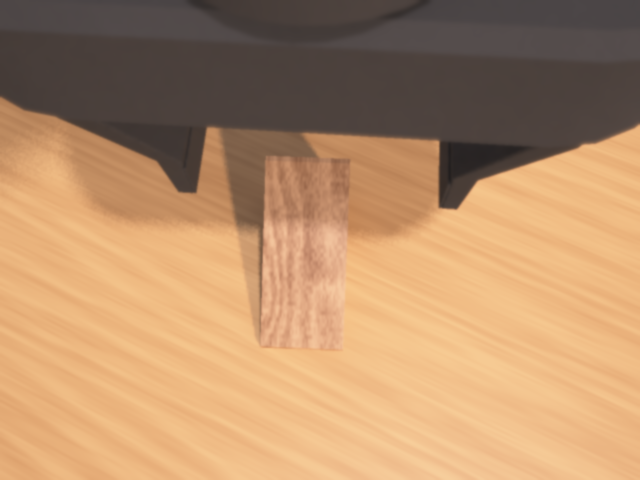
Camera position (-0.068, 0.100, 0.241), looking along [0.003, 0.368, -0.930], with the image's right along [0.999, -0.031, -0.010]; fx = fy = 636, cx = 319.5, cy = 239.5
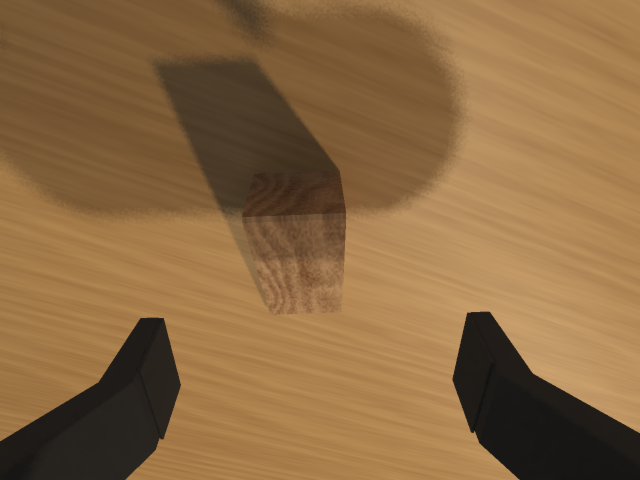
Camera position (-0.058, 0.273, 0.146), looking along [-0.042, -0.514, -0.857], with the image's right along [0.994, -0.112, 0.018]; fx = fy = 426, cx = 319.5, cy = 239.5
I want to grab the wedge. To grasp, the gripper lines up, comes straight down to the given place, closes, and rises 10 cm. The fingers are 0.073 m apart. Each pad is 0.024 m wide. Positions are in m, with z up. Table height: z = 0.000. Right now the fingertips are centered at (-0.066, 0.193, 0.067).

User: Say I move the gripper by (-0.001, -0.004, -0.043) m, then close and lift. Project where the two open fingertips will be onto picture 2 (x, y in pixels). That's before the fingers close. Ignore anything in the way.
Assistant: (208, 269) and (418, 265)

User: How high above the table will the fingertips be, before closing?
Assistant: 0.024 m

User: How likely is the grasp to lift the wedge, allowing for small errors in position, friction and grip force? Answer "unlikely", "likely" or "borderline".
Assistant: borderline

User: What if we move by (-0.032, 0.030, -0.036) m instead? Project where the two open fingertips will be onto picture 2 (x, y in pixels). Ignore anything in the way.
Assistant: (71, 200) and (320, 197)

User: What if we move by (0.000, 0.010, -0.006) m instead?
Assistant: (167, 307) and (454, 302)

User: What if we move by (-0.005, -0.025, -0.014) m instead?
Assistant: (192, 378) and (424, 374)

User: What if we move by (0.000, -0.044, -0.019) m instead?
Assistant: (224, 402) and (435, 398)

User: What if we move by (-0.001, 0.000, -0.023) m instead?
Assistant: (190, 297) and (433, 292)

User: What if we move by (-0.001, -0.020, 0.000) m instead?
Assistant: (190, 404) and (452, 398)
